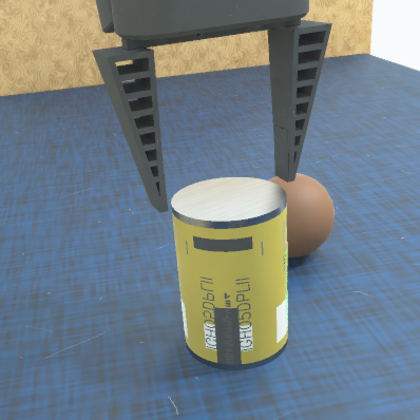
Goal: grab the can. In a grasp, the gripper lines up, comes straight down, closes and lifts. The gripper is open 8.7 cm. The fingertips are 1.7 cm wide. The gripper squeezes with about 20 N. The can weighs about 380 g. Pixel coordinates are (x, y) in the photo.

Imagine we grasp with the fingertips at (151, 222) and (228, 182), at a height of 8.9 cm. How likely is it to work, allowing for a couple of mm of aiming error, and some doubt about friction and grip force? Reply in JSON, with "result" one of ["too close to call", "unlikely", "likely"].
{"result": "unlikely"}
